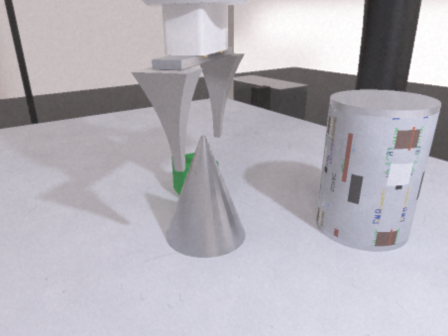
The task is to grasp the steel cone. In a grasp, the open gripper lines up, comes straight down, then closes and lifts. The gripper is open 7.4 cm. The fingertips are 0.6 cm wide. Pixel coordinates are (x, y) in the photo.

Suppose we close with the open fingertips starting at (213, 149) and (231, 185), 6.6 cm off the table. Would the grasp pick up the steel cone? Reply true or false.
false
